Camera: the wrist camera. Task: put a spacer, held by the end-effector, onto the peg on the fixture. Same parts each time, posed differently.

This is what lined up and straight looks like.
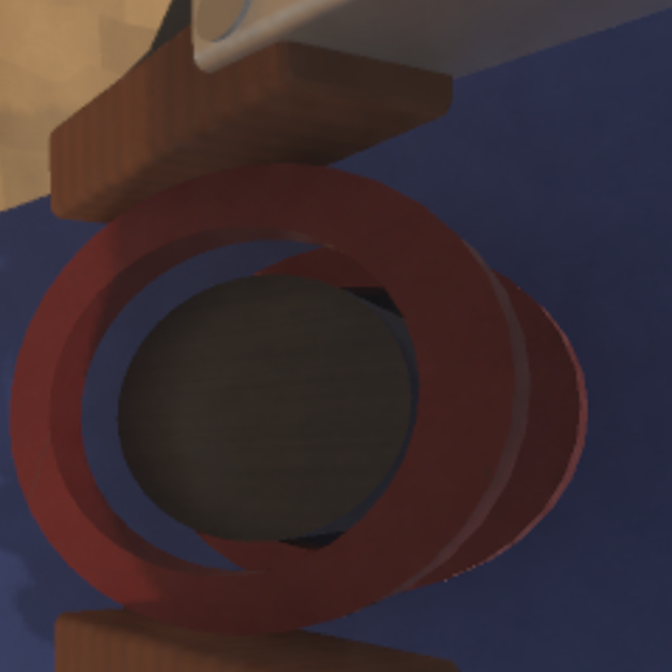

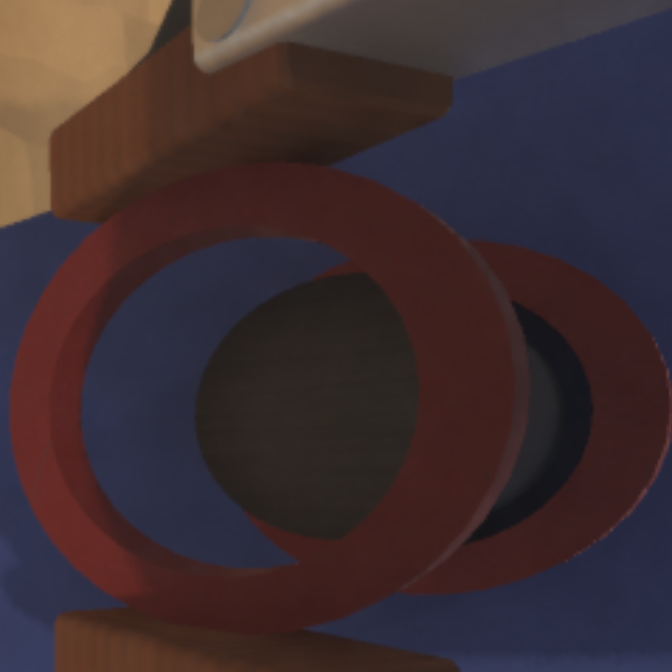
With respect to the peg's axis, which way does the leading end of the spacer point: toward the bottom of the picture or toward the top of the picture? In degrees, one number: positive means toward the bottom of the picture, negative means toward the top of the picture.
-3
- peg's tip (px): (331, 408)

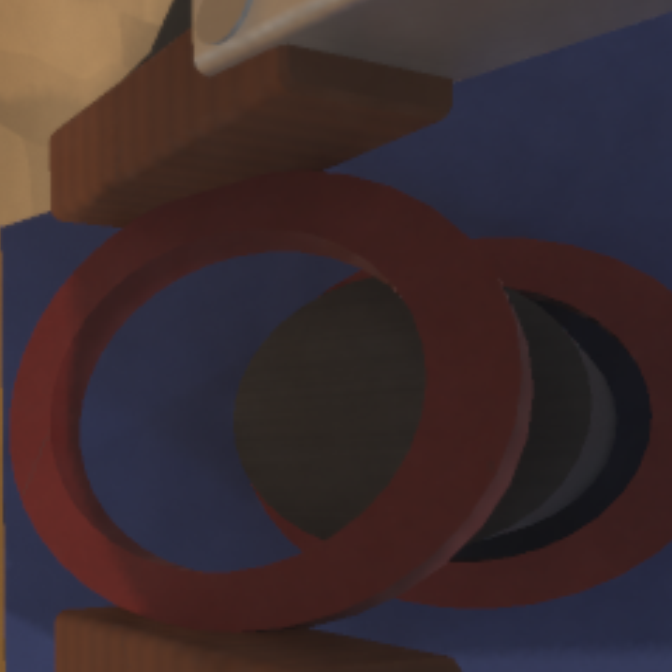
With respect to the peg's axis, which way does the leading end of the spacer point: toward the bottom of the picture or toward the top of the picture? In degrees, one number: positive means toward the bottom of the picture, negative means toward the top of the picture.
+8
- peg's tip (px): (385, 414)

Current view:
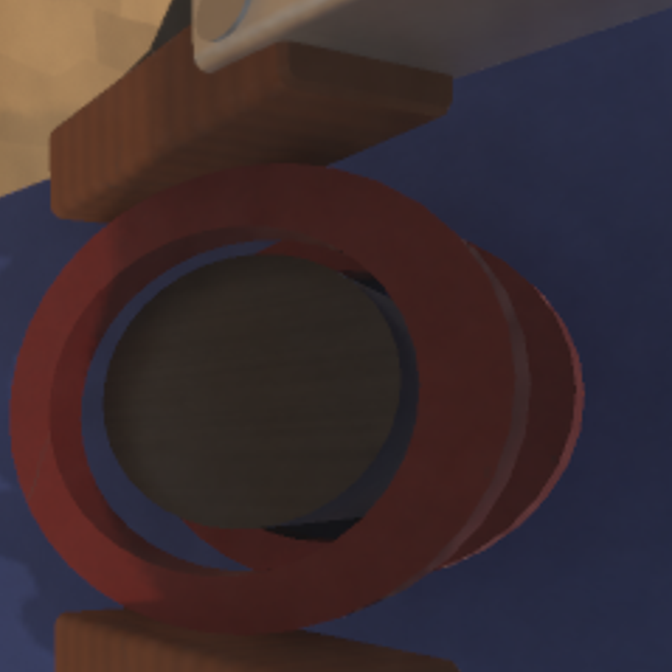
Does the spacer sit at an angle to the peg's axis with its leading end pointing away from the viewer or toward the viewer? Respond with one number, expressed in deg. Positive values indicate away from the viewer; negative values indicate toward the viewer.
0
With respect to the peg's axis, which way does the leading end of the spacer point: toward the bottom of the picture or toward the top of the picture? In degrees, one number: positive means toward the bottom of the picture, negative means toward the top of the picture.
0
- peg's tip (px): (229, 393)

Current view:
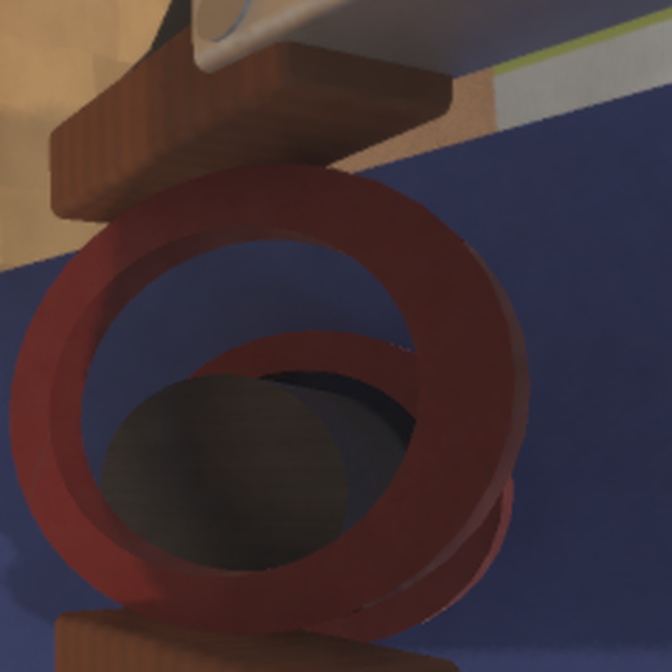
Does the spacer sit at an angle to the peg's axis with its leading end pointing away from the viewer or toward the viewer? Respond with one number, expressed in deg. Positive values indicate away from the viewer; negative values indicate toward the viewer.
0
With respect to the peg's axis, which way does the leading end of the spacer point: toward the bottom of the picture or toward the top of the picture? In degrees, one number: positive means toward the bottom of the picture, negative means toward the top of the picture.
0
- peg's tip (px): (208, 491)

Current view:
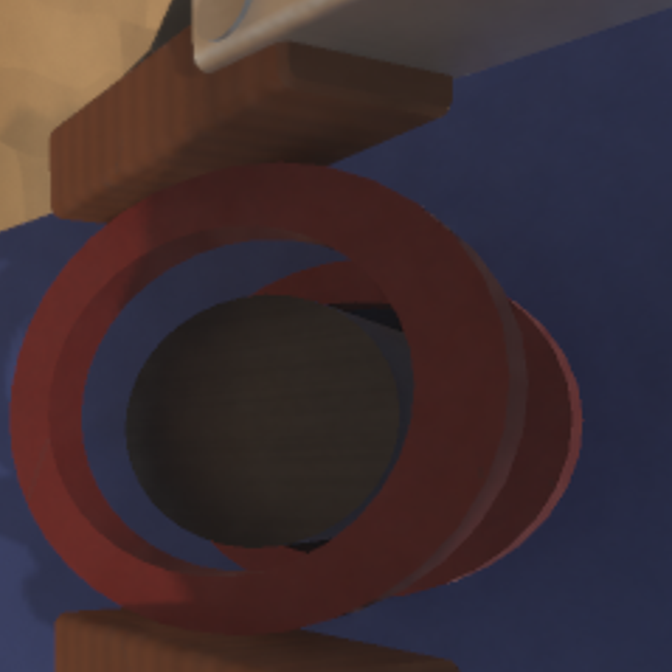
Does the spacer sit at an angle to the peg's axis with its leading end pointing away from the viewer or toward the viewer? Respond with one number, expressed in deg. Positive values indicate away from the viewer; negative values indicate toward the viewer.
0
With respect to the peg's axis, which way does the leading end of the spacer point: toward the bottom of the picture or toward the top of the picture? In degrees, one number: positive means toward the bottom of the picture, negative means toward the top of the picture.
0
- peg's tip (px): (243, 422)

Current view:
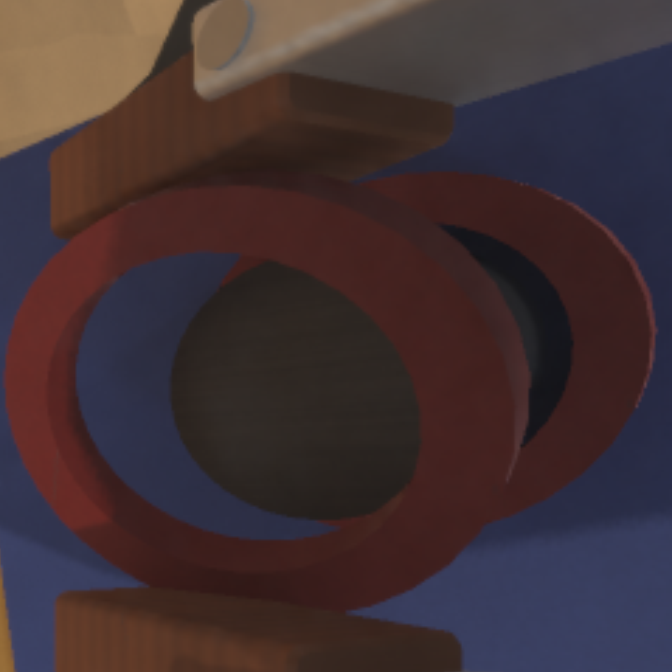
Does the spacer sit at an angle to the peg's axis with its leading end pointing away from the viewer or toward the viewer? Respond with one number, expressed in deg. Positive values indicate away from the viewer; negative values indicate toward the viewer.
-4
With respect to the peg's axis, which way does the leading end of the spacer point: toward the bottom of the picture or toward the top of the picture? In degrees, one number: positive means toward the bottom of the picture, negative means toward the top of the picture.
-14
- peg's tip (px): (305, 389)

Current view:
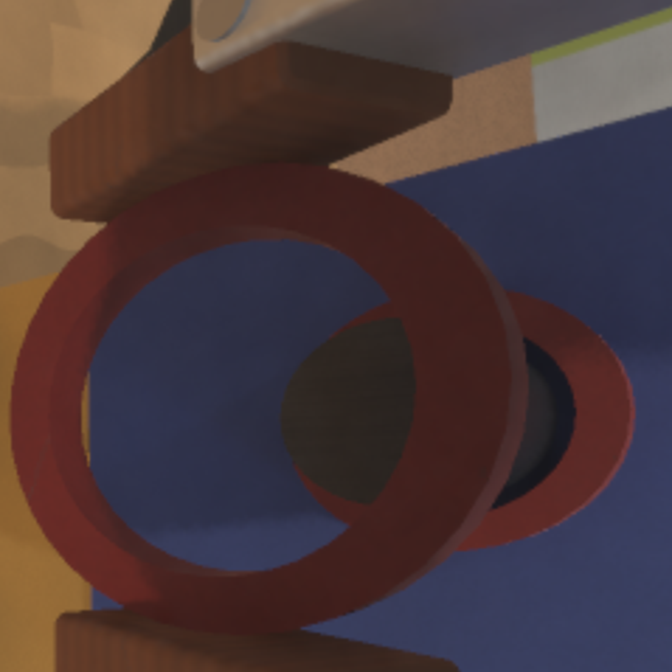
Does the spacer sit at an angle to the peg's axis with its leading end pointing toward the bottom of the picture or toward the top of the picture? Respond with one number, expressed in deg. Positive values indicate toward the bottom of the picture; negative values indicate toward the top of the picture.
0
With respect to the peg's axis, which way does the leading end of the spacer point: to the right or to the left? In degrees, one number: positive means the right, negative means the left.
0
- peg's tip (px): (385, 412)
